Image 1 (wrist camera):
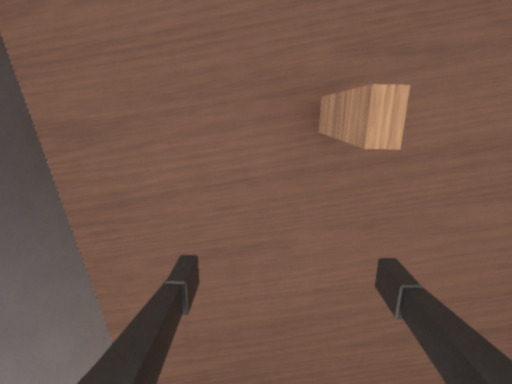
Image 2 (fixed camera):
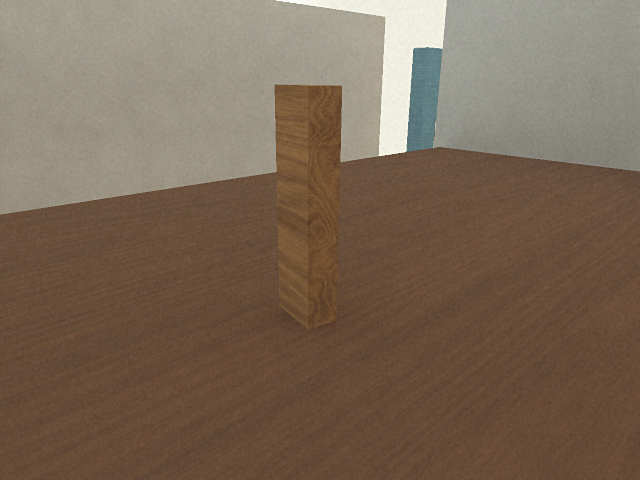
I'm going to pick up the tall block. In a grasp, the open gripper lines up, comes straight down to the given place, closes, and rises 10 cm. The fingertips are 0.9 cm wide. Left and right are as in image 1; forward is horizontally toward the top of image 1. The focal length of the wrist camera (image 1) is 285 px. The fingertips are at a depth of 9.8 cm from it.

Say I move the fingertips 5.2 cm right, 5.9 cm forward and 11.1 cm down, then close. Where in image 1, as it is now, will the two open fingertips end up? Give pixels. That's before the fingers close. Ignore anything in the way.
(307, 101) and (400, 101)

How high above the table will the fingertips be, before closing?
7.0 cm

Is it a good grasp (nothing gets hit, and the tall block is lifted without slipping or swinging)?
Yes

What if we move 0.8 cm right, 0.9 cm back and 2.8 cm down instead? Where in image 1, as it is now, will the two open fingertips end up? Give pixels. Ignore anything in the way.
(230, 253) and (366, 256)

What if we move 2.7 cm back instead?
(203, 333) and (367, 336)

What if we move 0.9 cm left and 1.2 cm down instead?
(181, 252) and (339, 255)

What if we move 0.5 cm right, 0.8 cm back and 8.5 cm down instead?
(234, 210) and (330, 211)

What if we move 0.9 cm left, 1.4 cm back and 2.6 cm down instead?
(192, 266) and (328, 269)

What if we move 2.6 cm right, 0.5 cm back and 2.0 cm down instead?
(271, 255) and (419, 257)
